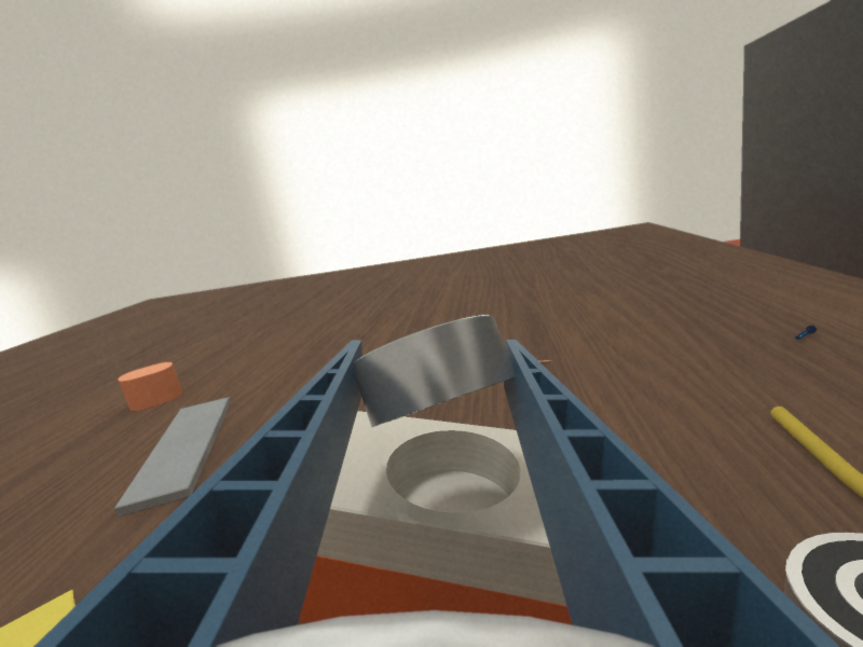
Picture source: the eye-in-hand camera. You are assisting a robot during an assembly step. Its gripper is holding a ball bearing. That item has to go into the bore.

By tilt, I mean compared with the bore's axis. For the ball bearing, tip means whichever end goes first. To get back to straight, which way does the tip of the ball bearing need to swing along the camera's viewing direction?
Away from the camera
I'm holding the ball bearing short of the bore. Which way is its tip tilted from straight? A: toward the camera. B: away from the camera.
A
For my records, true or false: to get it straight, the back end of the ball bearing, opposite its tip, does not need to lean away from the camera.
True
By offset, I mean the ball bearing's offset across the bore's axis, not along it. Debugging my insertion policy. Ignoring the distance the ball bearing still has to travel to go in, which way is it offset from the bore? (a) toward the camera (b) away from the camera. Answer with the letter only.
a
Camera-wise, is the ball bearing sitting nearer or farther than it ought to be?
nearer
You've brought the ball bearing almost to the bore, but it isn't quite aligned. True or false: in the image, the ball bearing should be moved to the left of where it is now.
False
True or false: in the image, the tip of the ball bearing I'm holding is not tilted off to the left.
True
